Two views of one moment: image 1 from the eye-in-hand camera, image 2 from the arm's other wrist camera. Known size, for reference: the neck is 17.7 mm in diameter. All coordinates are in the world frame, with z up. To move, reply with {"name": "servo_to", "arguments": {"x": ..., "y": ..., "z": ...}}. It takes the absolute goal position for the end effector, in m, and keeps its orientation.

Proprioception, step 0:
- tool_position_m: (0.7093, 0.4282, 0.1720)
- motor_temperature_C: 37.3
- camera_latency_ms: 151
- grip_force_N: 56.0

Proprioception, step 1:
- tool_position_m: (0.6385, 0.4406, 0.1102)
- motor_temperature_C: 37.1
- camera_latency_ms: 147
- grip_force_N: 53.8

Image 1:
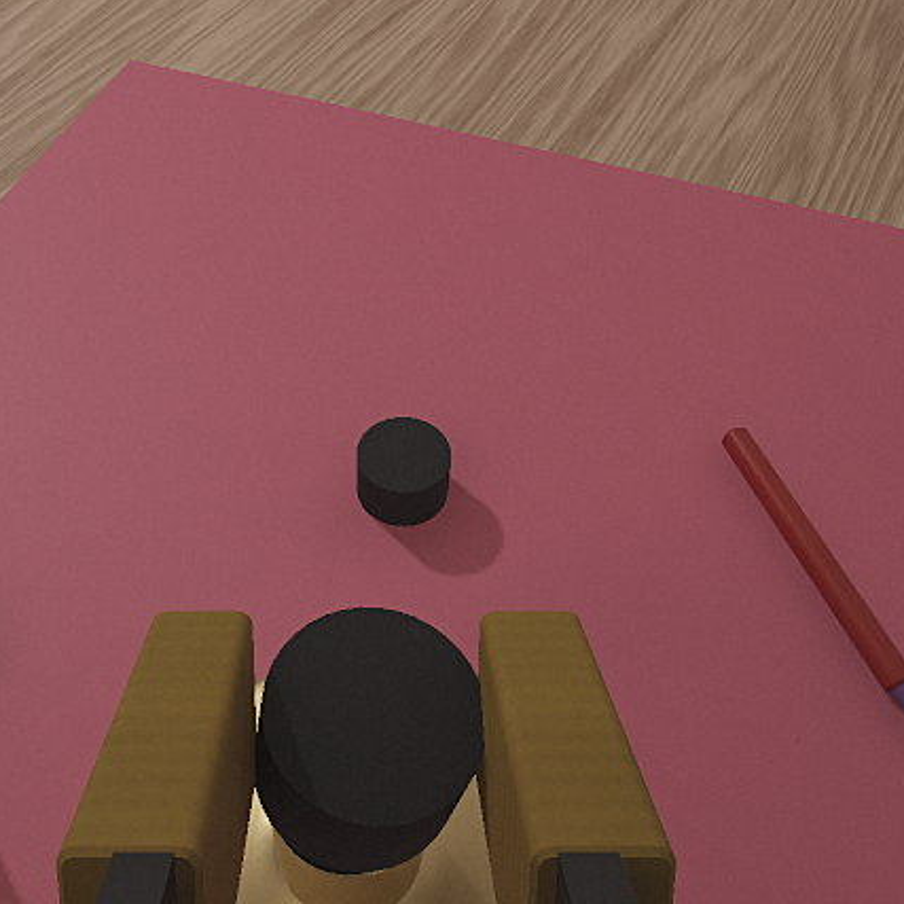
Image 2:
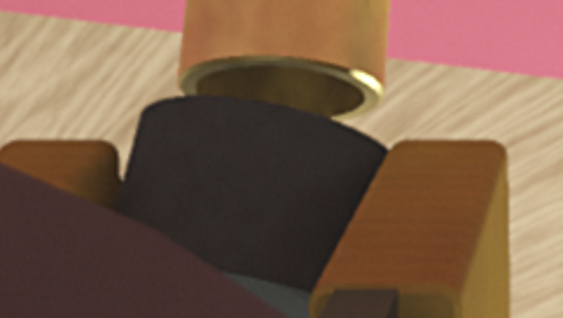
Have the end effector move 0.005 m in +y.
{"name": "servo_to", "arguments": {"x": 0.6385, "y": 0.4456, "z": 0.1102}}
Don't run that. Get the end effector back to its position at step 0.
{"name": "servo_to", "arguments": {"x": 0.7093, "y": 0.4282, "z": 0.1720}}
